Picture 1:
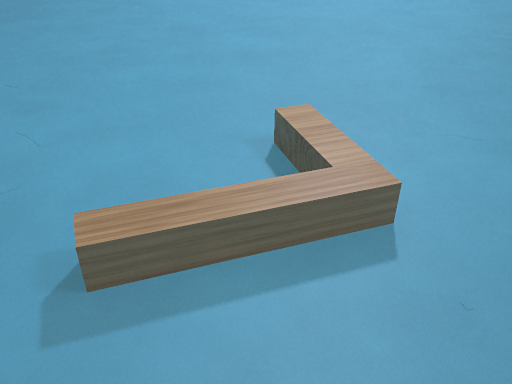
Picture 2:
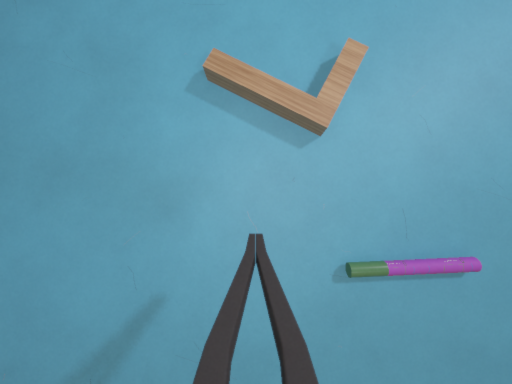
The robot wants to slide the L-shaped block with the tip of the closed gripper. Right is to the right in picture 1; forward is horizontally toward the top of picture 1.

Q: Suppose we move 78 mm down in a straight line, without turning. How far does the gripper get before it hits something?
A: All the way
